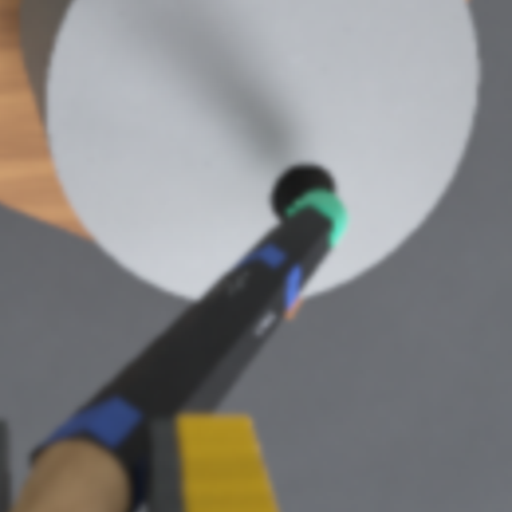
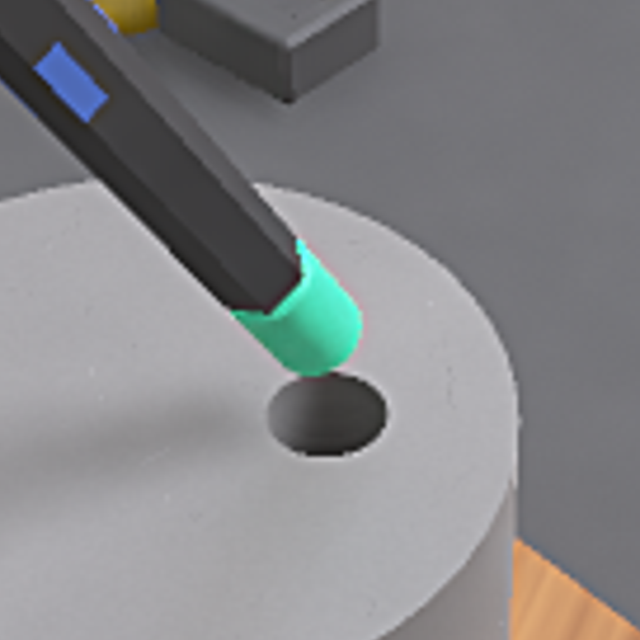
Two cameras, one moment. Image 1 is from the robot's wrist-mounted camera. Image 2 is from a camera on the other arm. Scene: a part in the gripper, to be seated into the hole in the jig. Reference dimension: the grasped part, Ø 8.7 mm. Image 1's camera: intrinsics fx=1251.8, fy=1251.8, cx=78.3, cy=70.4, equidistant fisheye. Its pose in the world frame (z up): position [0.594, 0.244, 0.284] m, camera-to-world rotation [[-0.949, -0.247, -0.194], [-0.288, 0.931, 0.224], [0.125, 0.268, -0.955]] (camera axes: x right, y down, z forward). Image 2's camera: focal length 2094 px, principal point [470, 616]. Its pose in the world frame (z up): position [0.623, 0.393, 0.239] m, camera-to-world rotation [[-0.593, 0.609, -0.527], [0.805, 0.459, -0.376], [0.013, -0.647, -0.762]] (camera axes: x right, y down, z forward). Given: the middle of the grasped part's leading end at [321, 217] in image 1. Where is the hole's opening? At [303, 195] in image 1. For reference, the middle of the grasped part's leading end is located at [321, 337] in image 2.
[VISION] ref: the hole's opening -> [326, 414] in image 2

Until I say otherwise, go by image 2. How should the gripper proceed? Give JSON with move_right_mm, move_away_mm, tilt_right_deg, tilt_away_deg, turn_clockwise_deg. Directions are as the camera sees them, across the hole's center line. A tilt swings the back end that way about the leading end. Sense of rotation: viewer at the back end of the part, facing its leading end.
{"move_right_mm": 0.1, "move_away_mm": -0.1, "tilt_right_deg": 21, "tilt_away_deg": 20, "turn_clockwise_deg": 0}
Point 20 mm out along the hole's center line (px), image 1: [341, 243]
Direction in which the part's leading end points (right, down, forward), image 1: [0.33, -0.06, 0.94]
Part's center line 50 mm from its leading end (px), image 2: [44, 39]
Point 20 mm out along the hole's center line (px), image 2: [317, 250]
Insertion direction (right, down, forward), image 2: [-0.01, 0.65, 0.76]
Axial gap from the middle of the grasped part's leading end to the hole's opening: 9.7 mm
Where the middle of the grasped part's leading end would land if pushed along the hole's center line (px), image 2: [325, 413]
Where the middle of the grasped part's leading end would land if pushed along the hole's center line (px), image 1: [303, 195]
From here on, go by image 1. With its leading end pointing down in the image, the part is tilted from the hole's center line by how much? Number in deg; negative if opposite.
12
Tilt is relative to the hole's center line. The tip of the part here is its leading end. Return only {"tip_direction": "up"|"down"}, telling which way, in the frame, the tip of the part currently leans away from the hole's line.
{"tip_direction": "down"}
